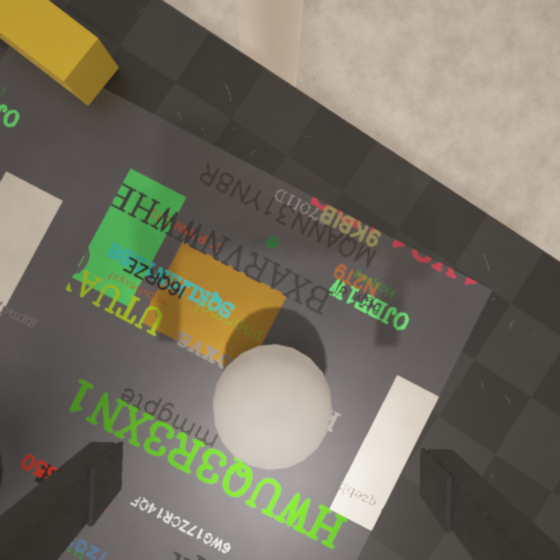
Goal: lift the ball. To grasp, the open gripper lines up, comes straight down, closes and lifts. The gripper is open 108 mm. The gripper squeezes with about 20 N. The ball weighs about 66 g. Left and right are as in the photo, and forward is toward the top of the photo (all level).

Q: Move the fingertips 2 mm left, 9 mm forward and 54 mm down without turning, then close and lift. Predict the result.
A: It's held firmly, and lifts cleanly.
